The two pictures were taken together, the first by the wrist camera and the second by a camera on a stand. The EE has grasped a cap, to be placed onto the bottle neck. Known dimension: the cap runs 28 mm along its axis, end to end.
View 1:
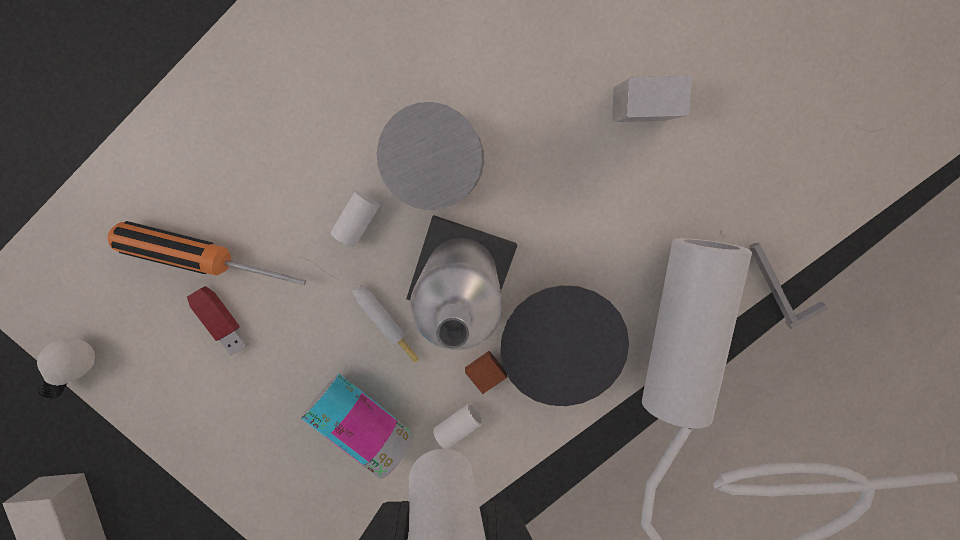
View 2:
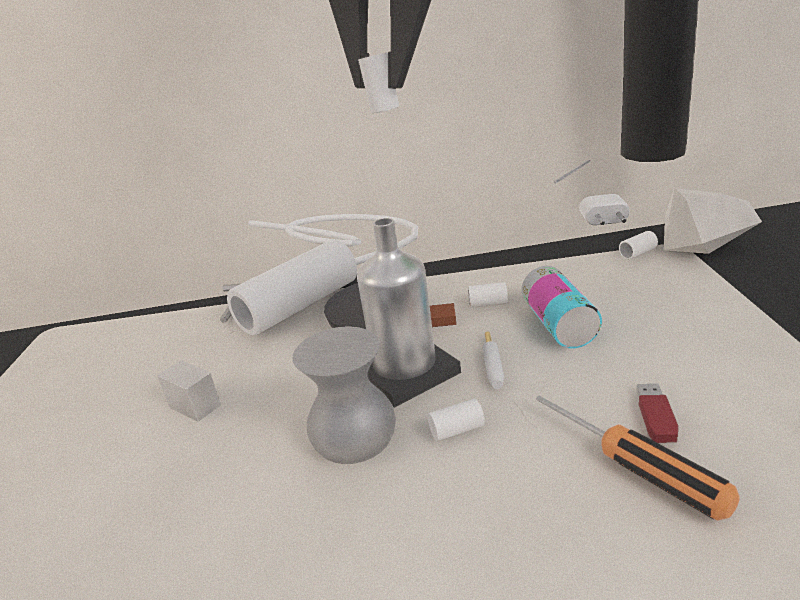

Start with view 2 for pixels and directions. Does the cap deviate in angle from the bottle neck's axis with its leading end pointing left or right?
right
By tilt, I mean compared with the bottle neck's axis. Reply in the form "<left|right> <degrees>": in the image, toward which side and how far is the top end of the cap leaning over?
left 5.4
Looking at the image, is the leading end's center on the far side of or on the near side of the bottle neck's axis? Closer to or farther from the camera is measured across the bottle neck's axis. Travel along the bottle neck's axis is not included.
far side
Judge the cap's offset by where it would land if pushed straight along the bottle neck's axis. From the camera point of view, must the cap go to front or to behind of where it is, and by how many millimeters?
To front, 10.9 mm
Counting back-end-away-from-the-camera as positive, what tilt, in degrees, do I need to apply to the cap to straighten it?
-6.5 degrees
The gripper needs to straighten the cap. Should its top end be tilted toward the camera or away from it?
toward
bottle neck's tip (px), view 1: (452, 333)
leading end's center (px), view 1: (440, 475)
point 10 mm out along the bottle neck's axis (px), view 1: (451, 343)
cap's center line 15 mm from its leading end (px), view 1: (445, 522)
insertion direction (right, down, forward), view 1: [0.00, -0.23, 0.97]
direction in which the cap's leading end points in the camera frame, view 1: [-0.15, -0.25, 0.96]
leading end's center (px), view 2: (385, 109)
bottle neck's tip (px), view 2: (383, 221)
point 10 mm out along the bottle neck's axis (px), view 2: (380, 205)
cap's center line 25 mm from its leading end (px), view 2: (374, 61)
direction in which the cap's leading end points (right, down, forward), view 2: [0.22, 0.90, 0.36]
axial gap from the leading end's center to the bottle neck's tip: 60.0 mm
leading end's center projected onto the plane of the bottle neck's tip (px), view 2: (399, 213)
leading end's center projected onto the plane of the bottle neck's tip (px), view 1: (452, 369)
